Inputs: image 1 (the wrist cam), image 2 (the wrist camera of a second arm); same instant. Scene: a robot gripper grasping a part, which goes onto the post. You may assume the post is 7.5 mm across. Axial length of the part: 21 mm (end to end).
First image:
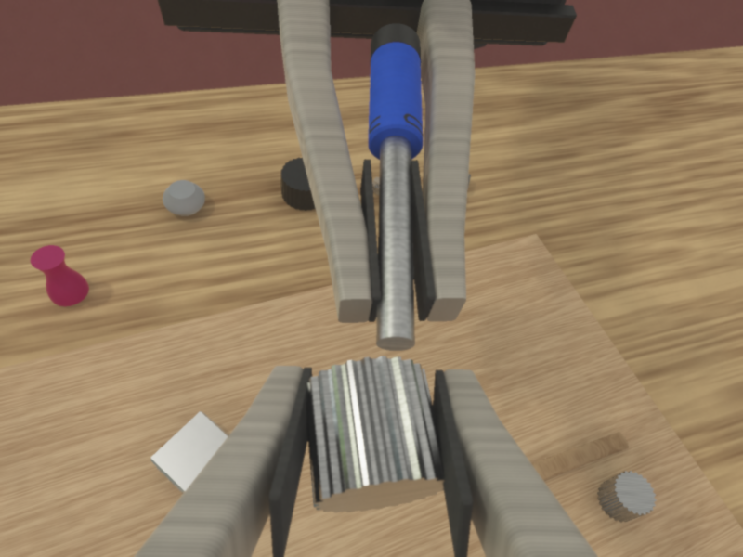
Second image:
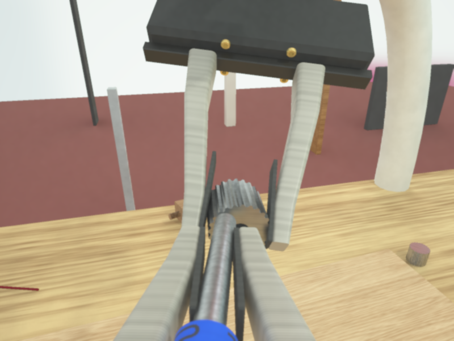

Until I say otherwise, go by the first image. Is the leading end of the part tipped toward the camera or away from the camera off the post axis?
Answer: away
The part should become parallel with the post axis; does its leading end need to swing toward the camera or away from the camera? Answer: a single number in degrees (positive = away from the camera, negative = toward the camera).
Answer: -4
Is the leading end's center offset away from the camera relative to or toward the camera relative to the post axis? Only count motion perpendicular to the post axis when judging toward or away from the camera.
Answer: away
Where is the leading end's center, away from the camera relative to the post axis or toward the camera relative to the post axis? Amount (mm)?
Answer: away, 6.4 mm
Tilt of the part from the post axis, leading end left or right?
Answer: left
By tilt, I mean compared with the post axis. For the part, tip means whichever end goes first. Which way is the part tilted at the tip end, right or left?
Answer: Left
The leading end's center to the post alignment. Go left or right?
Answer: right
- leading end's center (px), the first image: [365, 383]
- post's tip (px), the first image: [395, 344]
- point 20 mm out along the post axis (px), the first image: [395, 451]
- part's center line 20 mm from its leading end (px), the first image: [381, 488]
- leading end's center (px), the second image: [239, 232]
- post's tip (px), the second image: [225, 222]
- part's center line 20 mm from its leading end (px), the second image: [233, 204]
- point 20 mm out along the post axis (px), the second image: [229, 199]
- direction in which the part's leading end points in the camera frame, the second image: [0.09, 0.42, -0.90]
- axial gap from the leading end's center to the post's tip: 5.8 mm
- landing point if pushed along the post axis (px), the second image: [239, 240]
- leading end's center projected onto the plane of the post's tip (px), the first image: [365, 355]
